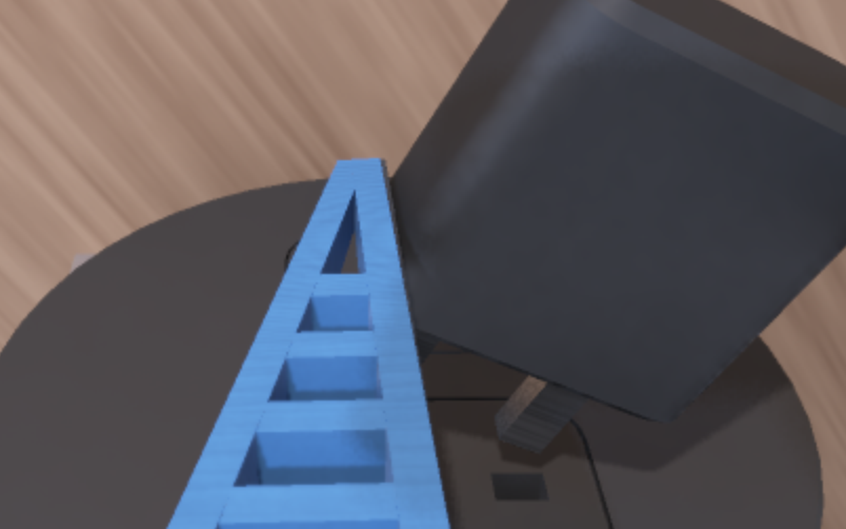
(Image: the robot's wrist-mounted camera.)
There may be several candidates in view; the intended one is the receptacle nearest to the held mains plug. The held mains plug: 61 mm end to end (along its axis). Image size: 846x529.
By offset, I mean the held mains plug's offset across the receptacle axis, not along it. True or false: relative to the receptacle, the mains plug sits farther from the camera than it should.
True
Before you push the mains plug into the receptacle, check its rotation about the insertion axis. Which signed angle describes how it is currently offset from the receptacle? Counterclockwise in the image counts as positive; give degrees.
+1.5°
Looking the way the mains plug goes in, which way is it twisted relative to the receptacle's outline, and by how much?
Counterclockwise, 1.5°
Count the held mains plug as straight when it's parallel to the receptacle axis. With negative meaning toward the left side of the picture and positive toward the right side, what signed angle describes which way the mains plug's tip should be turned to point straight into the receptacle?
+27.8°
